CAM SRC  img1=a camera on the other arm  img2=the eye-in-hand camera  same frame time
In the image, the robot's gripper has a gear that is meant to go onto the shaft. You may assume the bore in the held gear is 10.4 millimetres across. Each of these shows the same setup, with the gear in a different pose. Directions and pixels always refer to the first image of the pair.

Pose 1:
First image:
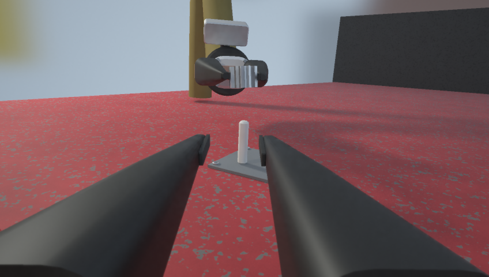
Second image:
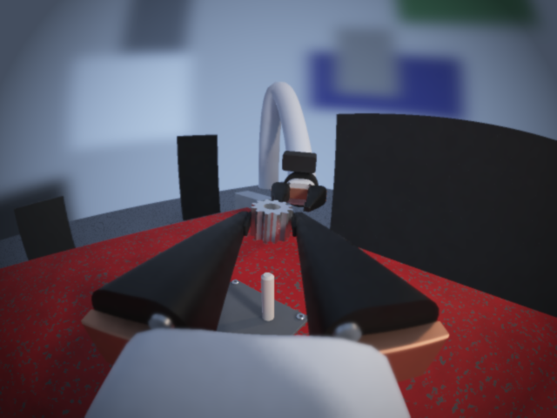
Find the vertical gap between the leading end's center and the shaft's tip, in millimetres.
30.5

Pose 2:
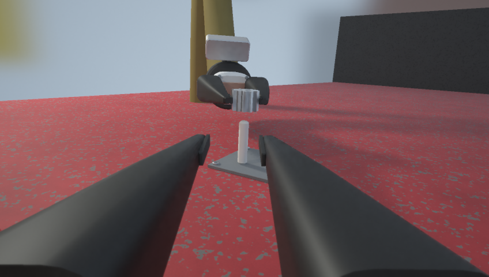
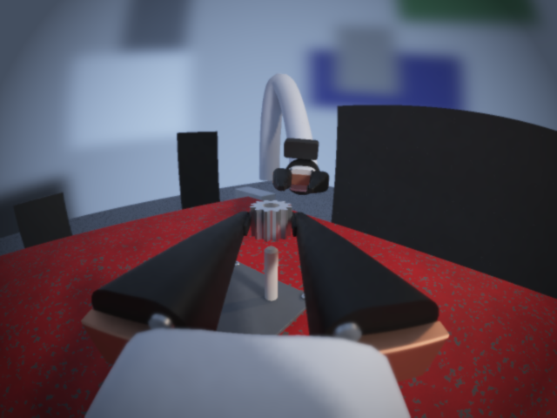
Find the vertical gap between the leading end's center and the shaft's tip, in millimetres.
10.1

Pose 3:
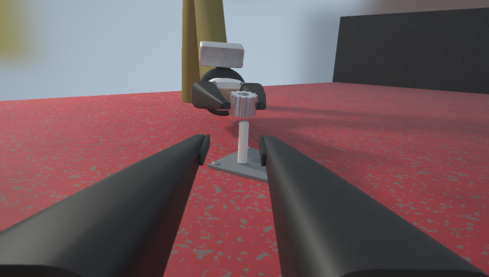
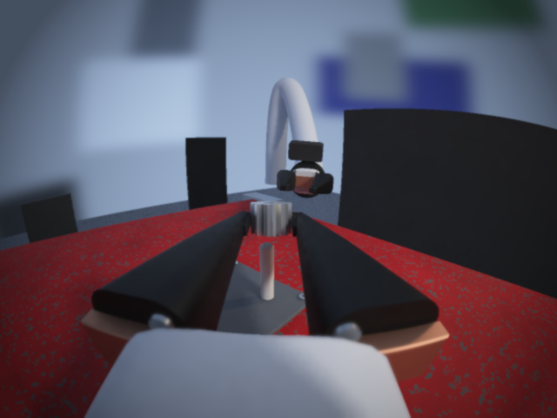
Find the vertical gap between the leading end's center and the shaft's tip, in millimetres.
7.1

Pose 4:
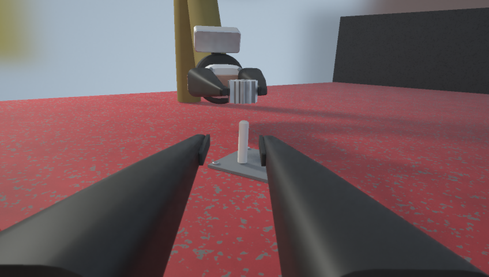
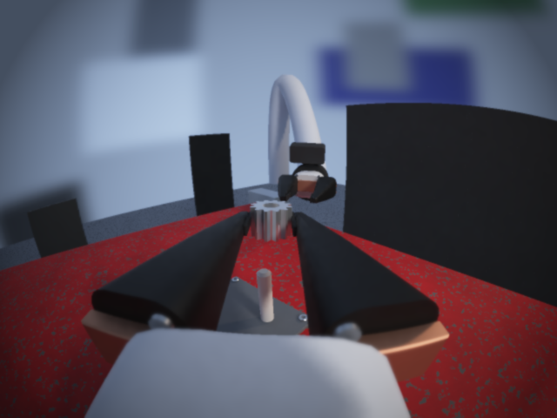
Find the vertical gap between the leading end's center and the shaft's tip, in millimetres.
19.3
